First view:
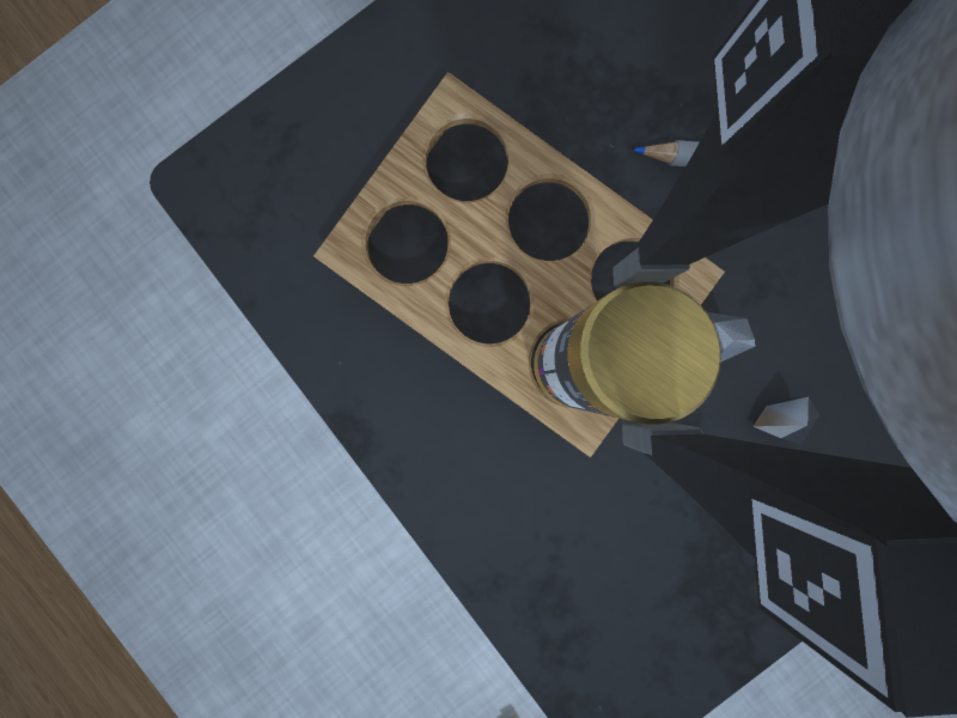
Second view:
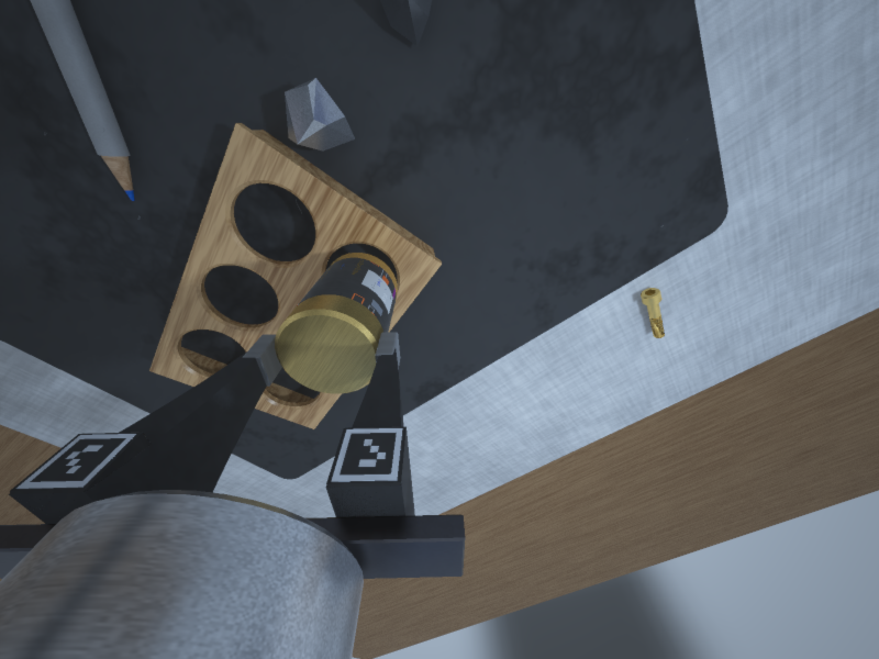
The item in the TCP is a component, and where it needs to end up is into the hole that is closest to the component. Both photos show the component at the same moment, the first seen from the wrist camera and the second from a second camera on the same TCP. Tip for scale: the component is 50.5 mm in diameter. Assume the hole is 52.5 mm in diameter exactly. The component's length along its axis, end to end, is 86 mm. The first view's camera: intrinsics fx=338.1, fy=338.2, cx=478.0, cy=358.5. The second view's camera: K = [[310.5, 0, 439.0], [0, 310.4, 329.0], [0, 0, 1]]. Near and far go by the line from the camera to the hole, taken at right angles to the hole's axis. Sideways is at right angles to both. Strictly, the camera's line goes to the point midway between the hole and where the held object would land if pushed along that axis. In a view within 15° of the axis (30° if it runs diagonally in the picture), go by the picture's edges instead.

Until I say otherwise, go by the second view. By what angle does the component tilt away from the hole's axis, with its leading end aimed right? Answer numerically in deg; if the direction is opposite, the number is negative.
4.5

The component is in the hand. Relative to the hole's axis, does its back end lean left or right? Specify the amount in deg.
left, 4.5 deg

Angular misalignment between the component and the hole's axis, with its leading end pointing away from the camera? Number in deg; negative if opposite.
0.6

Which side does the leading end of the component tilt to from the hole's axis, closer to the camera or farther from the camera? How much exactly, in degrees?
farther, 0.6 deg

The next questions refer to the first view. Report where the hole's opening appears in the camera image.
(573, 362)

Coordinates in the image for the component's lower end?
(575, 365)

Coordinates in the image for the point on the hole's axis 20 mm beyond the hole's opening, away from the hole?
(583, 362)

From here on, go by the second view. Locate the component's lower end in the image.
(362, 286)

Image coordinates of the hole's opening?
(361, 279)

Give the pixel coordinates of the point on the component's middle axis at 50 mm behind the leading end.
(345, 320)

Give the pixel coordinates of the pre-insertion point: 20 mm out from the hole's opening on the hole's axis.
(357, 291)

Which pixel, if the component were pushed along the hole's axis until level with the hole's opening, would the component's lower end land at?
(363, 281)

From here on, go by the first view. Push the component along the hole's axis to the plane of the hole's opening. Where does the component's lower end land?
(571, 365)

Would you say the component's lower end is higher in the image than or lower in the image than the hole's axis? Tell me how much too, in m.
lower, 0.0016 m

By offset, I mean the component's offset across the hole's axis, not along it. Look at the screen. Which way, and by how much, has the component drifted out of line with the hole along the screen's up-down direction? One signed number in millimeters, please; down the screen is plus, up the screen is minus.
+1.6 mm
